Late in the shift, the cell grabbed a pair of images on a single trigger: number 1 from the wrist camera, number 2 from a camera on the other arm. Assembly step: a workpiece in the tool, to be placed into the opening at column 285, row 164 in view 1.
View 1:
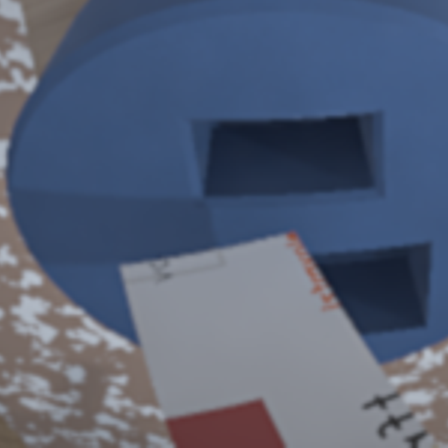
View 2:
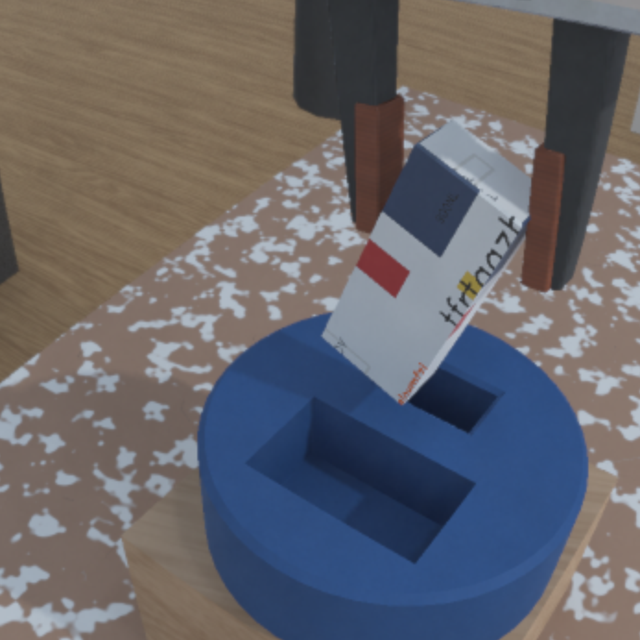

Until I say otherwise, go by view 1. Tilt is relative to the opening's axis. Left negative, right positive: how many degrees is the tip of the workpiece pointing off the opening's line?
-18.3°

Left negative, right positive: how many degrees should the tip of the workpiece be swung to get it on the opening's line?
18.3°

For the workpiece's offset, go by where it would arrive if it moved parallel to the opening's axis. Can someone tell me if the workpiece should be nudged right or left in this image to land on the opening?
It should be nudged right.

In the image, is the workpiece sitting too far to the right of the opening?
No

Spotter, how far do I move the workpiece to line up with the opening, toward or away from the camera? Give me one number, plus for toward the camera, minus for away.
+13.4 mm
